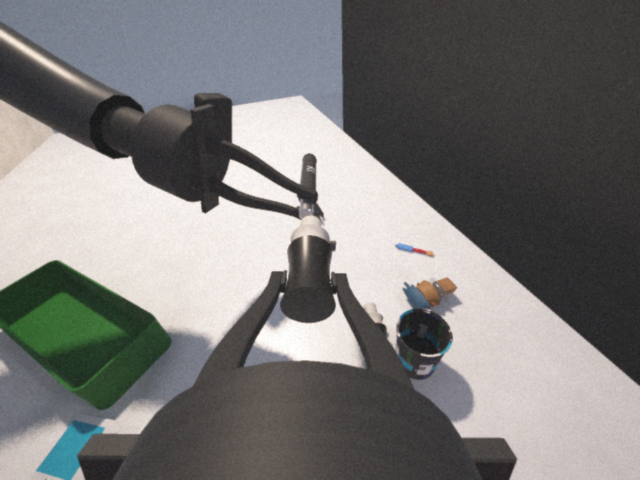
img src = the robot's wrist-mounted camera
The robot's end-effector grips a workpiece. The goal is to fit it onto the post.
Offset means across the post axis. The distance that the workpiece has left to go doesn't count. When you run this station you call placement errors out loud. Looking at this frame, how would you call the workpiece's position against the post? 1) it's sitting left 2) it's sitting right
2
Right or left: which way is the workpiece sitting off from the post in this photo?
right
